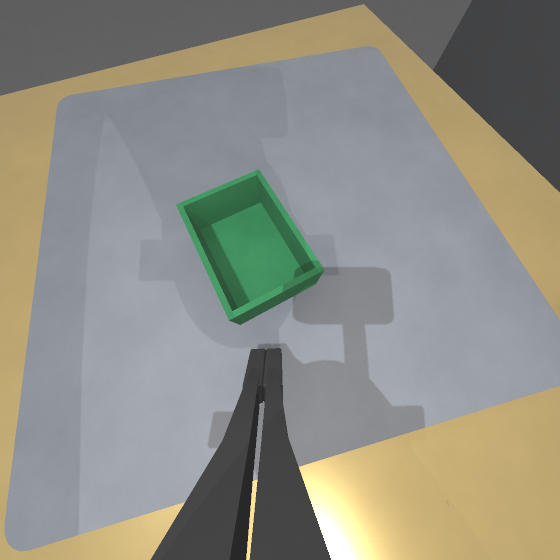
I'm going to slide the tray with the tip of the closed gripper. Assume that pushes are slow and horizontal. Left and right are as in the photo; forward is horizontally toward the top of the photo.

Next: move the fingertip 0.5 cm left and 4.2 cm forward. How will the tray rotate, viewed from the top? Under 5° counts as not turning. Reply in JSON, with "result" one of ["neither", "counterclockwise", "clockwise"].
{"result": "neither"}
